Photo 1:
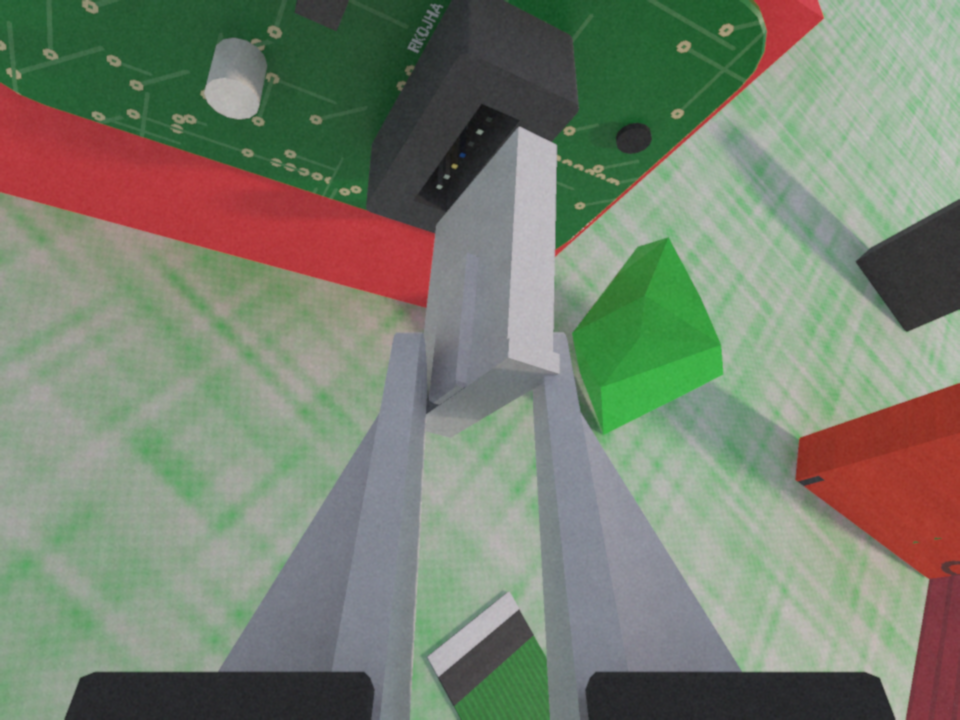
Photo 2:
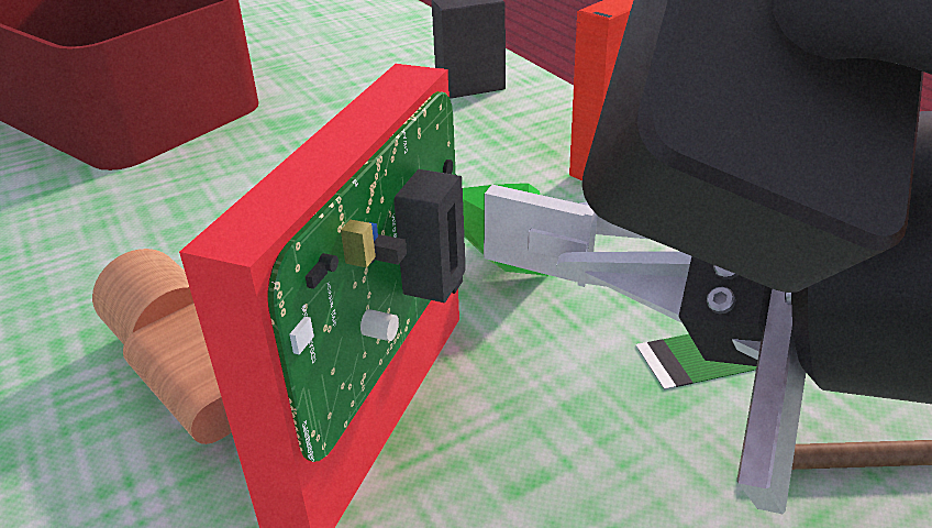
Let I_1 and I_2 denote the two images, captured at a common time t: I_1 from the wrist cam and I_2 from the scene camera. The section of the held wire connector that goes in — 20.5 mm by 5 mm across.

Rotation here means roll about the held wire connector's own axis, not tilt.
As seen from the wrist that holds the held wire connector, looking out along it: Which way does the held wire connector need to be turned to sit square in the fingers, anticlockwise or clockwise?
anticlockwise
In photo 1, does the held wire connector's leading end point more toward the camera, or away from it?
away
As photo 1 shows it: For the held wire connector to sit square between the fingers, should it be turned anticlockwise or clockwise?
anticlockwise
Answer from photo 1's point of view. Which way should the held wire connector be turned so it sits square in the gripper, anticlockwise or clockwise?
anticlockwise
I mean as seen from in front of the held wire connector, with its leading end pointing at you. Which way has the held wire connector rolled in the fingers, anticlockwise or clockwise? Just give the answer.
anticlockwise
